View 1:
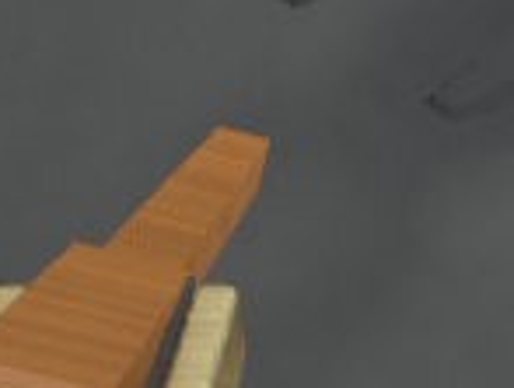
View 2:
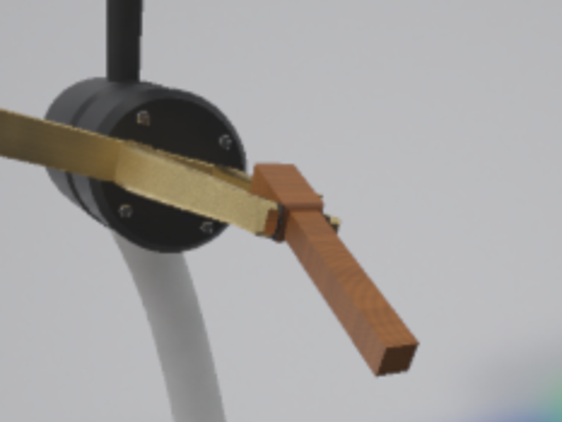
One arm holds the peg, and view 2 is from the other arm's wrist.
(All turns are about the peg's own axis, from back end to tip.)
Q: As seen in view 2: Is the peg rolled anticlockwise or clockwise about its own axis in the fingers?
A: anticlockwise
